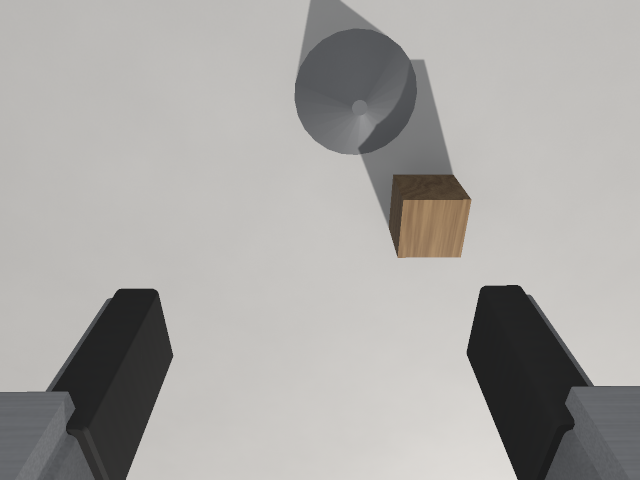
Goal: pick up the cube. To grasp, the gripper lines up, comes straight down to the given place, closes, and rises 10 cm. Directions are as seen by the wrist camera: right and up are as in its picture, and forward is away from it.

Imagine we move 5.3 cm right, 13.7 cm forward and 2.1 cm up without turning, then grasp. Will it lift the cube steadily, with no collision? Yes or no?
Yes
